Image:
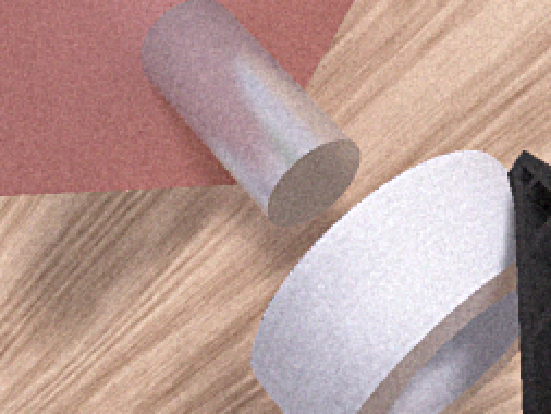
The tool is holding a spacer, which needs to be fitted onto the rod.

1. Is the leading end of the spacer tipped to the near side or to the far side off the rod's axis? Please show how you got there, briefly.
Leading end at (384, 277)
20 mm back along its center line: (462, 359)
If it were straight, that would be at (460, 362)
The difference has a component of 0.8 px to the near side
At about 1.16 px/mm, that's 0.8 / 1.16 = 0.7 mm
Its rear end leans asin(0.7 / 20) = 2° that way, so its leading end points to the far side
So: far side

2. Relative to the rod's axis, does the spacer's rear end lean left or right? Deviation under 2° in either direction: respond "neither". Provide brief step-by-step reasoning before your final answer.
Leading end at (384, 277)
20 mm back along its center line: (462, 359)
If it were straight, that would be at (460, 362)
The difference has a component of 2.7 px right
At about 6.05 px/mm, that's 2.7 / 6.05 = 0.4 mm
Its rear end leans asin(0.4 / 20) = 1° that way, so its leading end points left
So: neither

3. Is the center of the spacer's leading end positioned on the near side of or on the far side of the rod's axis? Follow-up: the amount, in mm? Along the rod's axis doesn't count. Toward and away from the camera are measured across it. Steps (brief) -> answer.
Leading end at (384, 277), rod at (315, 184)
Gap along the axis ≈ 33.2 mm
Pushed straight on, it lands at (273, 152)
Its miss has a component of 51.7 px to the near side
Scale that way ≈ 2.6 px/mm
Offset = 51.7 / 2.6 = 19.9 mm
So: near side, 19.9 mm

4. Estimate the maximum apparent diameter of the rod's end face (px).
114 px

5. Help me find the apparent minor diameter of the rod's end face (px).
56 px

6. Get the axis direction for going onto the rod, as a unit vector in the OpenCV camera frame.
[-0.64, -0.71, 0.30]

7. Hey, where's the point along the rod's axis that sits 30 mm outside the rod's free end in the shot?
(404, 283)

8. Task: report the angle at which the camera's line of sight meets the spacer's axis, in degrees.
68°

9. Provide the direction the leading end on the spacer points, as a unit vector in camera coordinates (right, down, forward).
[-0.65, -0.68, 0.33]

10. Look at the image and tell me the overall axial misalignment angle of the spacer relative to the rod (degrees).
2°
